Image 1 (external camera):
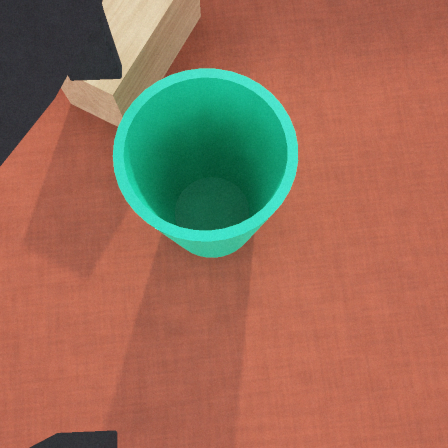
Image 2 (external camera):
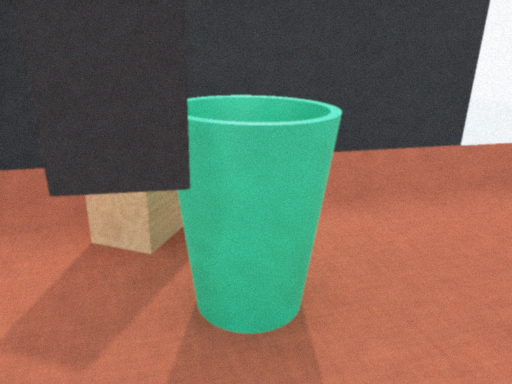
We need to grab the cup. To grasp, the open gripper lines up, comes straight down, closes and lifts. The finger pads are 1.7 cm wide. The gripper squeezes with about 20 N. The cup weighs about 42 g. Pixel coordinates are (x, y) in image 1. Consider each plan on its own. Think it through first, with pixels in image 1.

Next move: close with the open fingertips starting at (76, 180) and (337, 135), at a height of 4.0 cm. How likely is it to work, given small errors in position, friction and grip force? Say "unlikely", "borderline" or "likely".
Way in: clear.
The fingers overlap it by 3.8 cm from their tips.
Width at the pads: 5.6 cm
Once gripped, the pads press on it about 10° from head-on.
Weight: about 42 g
Center of mass: (209, 189), 1.3 cm horizontally from the middle of where it's gripped
The pads can hold that.
Answer: likely

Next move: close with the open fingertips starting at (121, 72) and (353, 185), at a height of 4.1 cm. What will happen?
Way in: clear.
The fingers overlap it by 3.7 cm from their tips.
They meet a corner or a slope.
That's too steep for friction to hold.
Answer: It slips out as the fingers close.

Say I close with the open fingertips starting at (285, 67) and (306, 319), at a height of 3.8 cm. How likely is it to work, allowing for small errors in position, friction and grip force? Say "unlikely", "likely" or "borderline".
Way in: clear.
The fingers overlap it by 4.0 cm from their tips.
They only catch its edge, so the first finger pushes it aside.
Answer: unlikely

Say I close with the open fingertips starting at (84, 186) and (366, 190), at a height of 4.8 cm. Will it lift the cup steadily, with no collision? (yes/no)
Way in: clear.
The fingers overlap it by 3.0 cm from their tips.
Width at the pads: 5.8 cm
Once gripped, the pads press on it head-on.
Weight: about 42 g
Center of mass: (209, 189), 0.3 cm horizontally from the middle of where it's gripped
The pads can hold that.
Answer: yes

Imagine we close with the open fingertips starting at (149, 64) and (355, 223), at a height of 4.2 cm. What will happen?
Way in: clear.
The fingers overlap it by 3.6 cm from their tips.
They meet a corner or a slope.
That's too steep for friction to hold.
Answer: It slips out as the fingers close.
